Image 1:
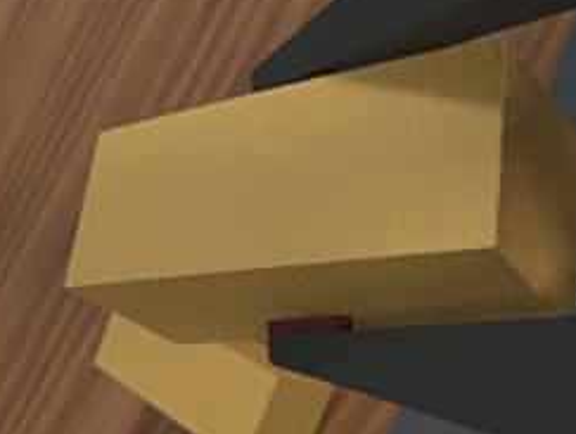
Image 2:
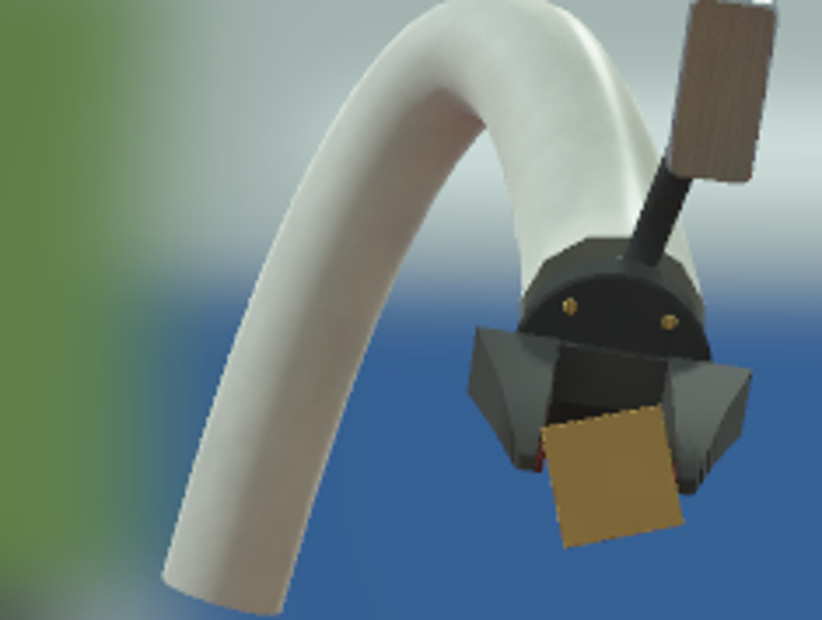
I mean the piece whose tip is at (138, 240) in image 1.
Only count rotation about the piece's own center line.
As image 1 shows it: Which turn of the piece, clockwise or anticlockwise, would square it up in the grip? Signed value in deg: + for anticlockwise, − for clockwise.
19.7
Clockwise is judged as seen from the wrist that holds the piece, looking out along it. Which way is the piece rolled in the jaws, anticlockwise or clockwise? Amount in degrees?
19.7° clockwise
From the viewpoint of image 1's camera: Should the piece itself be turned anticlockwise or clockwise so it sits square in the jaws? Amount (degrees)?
19.7° anticlockwise
